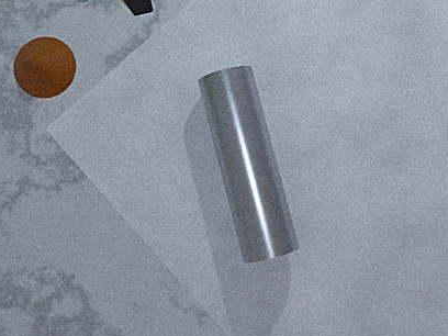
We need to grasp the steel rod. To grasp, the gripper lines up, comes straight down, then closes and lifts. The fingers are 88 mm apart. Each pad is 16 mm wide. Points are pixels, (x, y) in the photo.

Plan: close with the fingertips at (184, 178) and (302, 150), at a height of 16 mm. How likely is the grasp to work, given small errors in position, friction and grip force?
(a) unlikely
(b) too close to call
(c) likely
b
